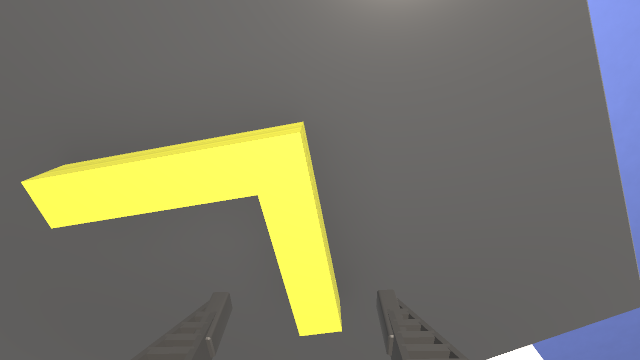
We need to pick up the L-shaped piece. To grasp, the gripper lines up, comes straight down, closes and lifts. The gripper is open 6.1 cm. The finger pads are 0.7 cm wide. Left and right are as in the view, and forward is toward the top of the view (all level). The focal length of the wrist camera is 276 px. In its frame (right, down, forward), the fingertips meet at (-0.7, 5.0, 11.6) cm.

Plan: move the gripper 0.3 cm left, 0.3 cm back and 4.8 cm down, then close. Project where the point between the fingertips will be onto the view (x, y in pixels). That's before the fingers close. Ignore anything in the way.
(303, 238)

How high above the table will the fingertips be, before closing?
1.1 cm

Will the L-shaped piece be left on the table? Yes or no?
No
